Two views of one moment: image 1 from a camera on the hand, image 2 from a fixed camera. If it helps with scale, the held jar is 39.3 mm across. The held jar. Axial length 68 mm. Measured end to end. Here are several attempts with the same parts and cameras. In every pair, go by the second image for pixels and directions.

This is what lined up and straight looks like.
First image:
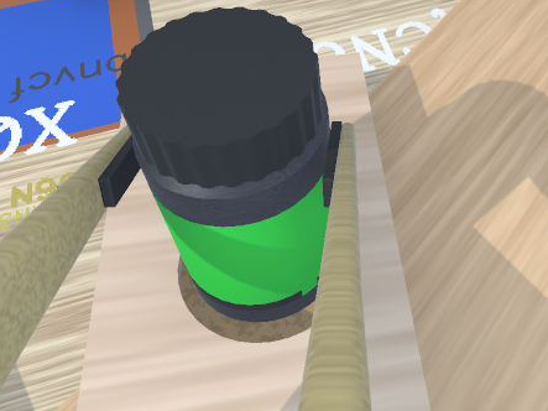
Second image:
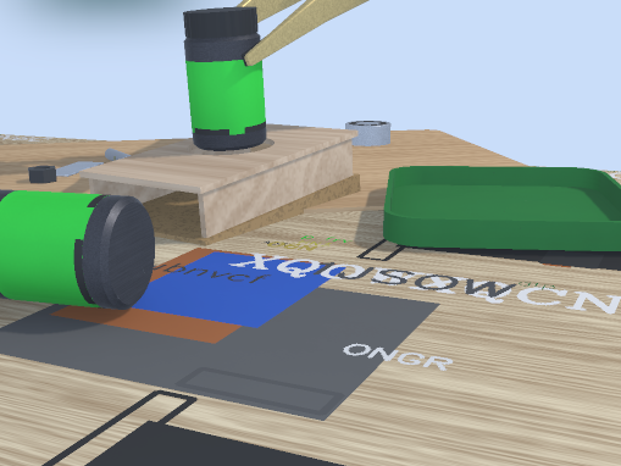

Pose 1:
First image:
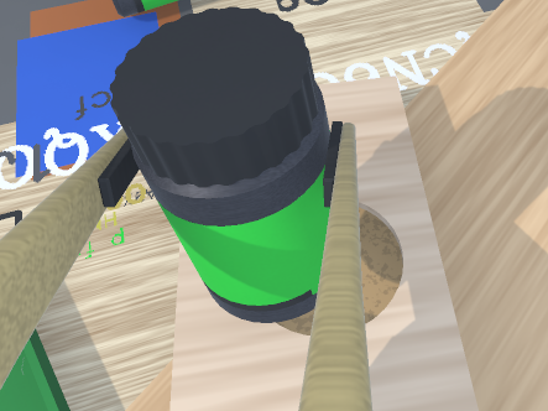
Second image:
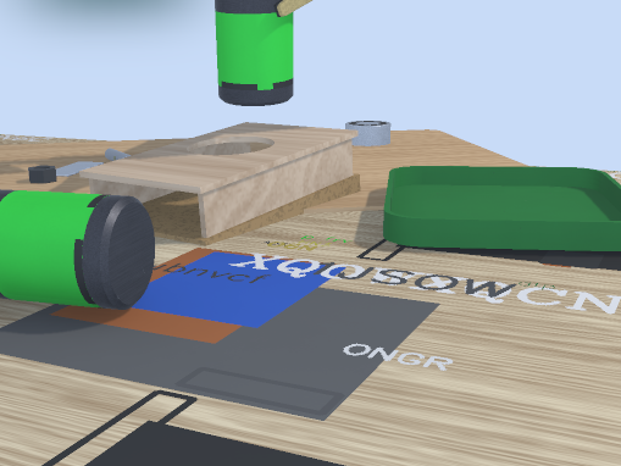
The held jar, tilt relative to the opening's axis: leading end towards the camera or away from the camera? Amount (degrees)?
3.3 degrees away
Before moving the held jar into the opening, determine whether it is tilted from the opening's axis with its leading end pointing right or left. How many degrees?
2.3 degrees left
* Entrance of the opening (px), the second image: [230, 145]
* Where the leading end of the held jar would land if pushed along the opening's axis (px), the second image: [259, 143]

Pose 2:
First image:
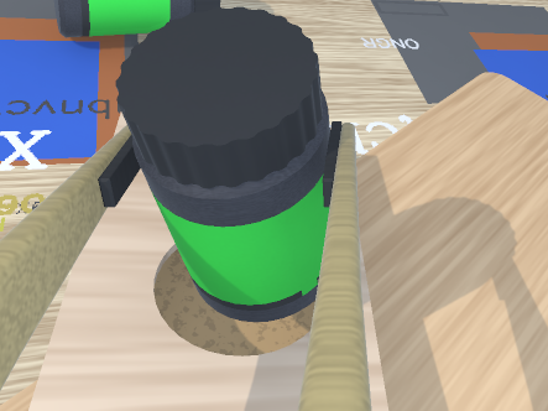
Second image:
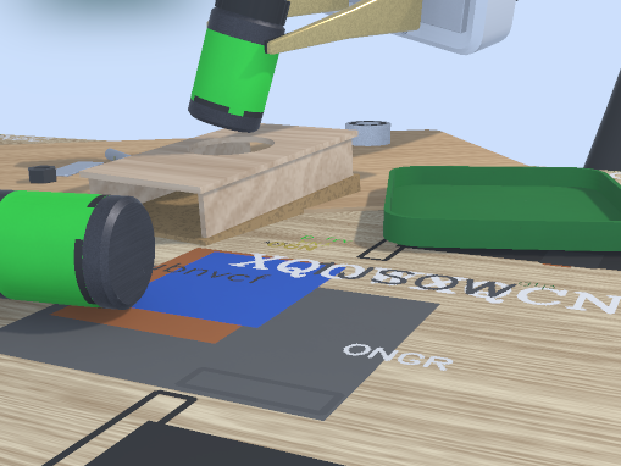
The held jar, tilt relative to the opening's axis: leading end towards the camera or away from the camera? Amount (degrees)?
0.5 degrees towards
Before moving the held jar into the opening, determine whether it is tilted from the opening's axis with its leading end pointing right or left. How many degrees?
18.7 degrees left
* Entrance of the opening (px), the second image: [230, 145]
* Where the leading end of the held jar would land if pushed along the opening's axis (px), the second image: [224, 144]

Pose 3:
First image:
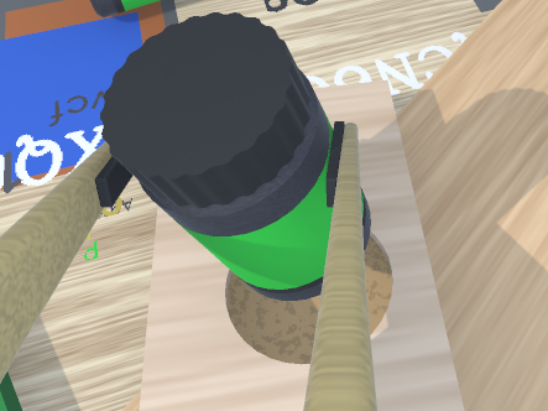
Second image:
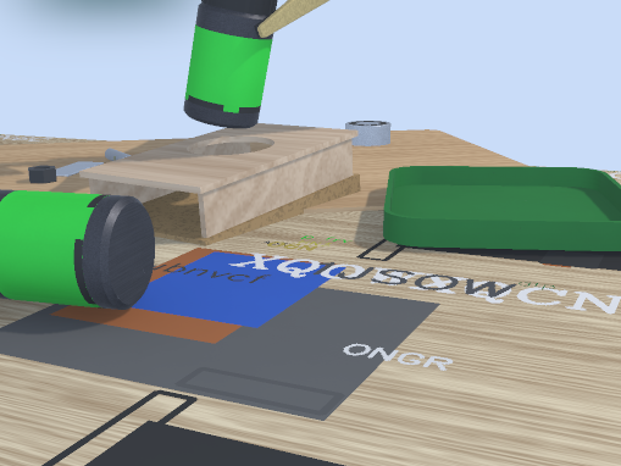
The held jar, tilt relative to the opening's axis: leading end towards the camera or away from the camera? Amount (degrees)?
2.4 degrees away
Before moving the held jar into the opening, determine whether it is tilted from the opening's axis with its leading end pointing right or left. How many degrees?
13.7 degrees left
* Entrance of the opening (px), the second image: [230, 145]
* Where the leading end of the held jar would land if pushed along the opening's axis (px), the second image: [222, 148]
